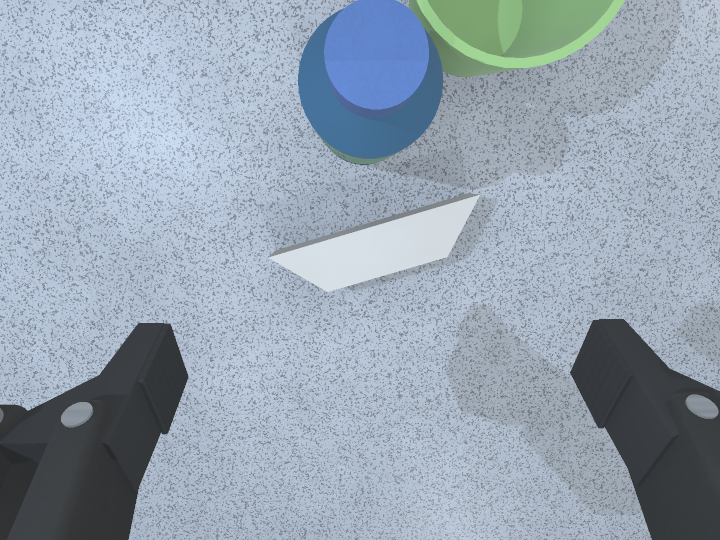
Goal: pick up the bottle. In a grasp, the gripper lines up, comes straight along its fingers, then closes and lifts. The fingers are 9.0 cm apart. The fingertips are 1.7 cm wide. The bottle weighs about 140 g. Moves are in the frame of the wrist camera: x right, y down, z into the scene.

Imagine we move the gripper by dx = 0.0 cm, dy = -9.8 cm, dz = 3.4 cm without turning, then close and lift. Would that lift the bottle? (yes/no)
yes

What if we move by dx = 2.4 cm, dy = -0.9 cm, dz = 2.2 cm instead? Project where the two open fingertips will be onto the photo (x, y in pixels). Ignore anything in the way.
(301, 301) and (627, 298)

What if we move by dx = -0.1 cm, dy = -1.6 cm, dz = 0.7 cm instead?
(189, 278) and (563, 275)

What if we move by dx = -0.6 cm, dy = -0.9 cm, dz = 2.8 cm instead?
(198, 301) and (511, 298)

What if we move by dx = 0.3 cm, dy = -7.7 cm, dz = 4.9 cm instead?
(249, 92) and (517, 93)

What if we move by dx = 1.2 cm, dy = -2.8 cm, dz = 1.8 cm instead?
(255, 233) and (592, 231)

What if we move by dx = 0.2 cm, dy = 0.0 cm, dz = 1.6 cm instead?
(212, 339) and (555, 336)

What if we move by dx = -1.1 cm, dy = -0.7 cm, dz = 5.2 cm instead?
(209, 301) and (473, 299)

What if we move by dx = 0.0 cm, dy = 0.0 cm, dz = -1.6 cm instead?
(145, 364) and (622, 359)
